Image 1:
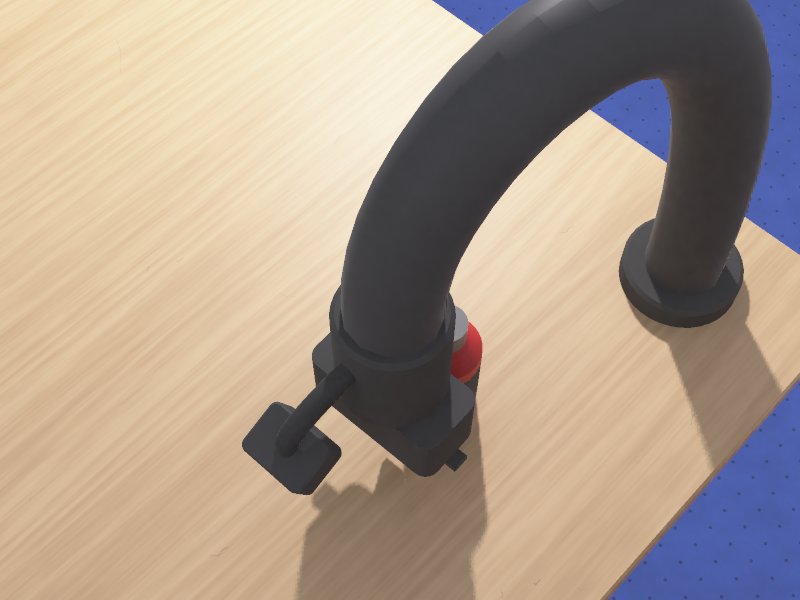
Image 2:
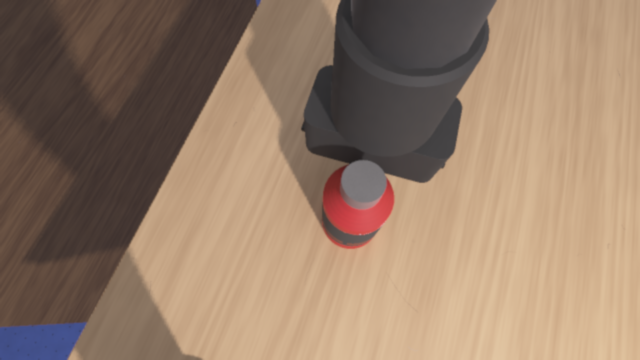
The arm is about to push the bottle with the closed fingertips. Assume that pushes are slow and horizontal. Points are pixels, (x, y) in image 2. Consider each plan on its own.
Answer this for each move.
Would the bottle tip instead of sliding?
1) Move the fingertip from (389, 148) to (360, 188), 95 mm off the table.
Yes.
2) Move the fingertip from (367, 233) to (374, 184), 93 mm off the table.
Yes.
